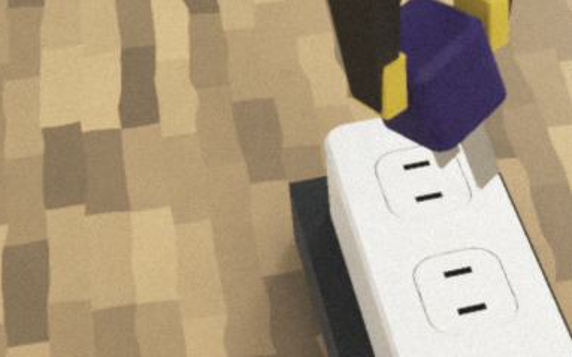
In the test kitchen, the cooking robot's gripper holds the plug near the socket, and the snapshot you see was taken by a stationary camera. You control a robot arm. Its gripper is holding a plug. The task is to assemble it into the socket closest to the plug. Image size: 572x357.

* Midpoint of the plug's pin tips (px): [469, 170]
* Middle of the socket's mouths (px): [464, 290]
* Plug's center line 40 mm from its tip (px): [418, 40]
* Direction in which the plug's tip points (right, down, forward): [0.23, 0.73, 0.64]
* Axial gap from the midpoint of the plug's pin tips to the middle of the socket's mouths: 41.8 mm
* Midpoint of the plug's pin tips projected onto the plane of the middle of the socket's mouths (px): [470, 299]

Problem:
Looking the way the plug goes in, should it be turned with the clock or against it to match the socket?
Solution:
With it

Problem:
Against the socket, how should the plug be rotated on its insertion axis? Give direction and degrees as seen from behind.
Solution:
Clockwise 30°

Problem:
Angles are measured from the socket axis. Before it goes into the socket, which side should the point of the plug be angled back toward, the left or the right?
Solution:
It should be angled back toward the left.

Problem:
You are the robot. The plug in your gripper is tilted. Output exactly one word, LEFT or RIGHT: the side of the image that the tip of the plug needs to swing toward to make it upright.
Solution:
LEFT

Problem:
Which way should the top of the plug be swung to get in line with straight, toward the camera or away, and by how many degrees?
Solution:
Away from the camera, 3°

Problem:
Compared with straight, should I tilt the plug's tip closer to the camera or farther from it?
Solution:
Closer to the camera.

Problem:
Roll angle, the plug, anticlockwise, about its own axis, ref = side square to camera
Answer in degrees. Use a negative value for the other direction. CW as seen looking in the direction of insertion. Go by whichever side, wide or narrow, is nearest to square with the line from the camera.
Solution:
31

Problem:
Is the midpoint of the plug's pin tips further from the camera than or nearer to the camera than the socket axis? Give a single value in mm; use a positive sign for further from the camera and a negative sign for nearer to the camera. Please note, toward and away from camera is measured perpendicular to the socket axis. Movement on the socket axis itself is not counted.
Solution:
-2.9

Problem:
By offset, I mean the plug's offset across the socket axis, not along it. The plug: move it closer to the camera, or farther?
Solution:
Farther
